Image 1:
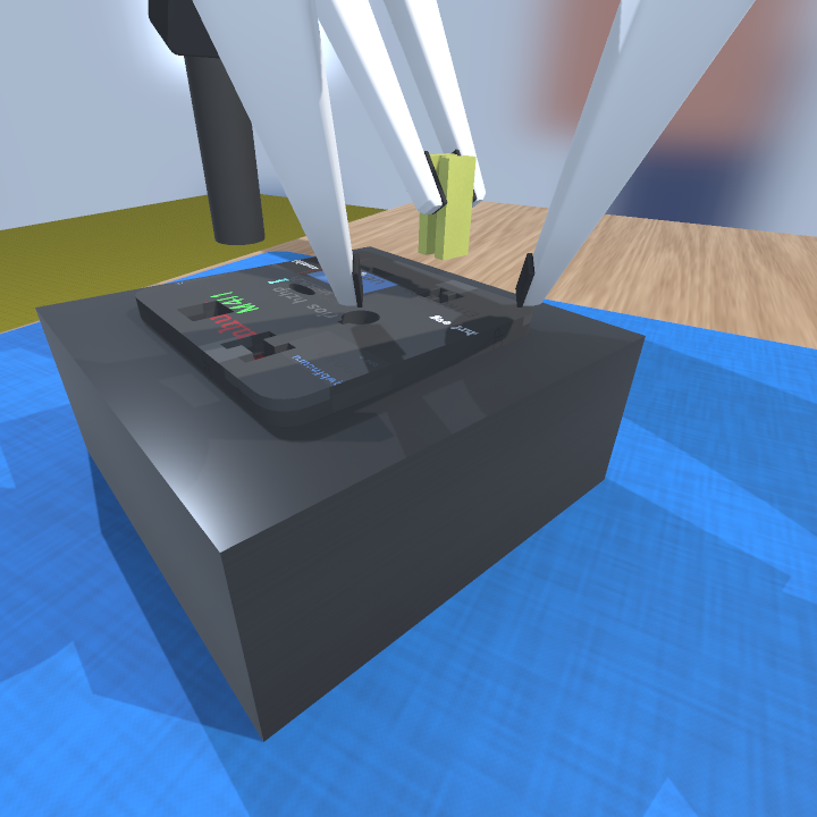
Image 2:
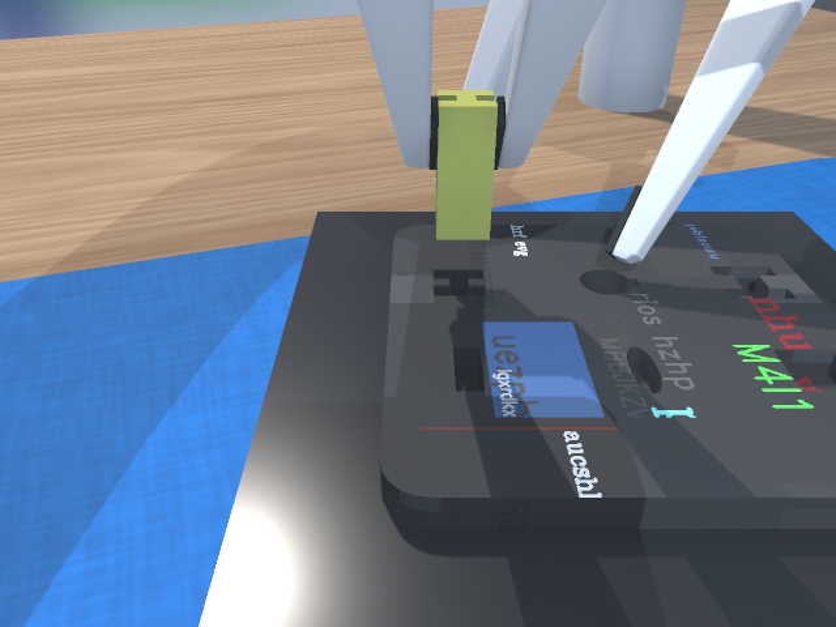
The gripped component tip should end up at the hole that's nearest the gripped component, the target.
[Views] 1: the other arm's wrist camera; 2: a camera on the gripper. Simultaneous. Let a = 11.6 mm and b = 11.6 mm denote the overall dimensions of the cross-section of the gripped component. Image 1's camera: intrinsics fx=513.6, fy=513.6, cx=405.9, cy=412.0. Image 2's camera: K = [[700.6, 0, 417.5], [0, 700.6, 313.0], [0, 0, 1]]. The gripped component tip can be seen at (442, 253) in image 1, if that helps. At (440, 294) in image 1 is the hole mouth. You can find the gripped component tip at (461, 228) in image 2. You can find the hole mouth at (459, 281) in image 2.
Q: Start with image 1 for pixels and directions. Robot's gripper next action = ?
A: It's lined up and straight, so push it straight in.
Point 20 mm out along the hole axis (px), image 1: (444, 235)
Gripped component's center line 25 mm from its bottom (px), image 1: (447, 170)
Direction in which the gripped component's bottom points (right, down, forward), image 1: [-0.02, 0.85, 0.52]
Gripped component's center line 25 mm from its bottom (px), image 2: (465, 118)
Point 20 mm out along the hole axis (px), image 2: (462, 203)
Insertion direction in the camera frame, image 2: [0.00, 0.84, 0.54]
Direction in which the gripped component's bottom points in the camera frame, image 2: [0.00, 0.84, 0.54]
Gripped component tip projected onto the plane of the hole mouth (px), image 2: (459, 281)
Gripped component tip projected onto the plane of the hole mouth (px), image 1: (440, 294)
